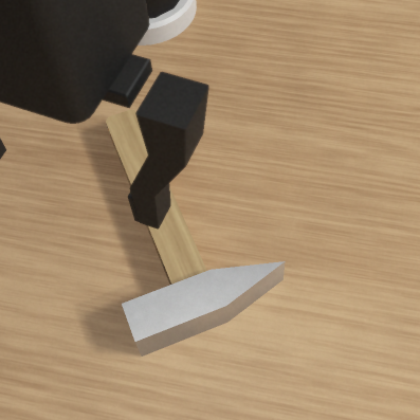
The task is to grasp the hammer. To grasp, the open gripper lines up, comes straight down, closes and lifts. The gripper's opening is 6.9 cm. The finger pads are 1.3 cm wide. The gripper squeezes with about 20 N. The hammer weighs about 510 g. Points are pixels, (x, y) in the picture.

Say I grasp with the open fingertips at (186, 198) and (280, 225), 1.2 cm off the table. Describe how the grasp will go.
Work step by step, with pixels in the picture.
Way in: a finger hits the hammer at (174, 197).
Answer: A finger hits the hammer on the way in.
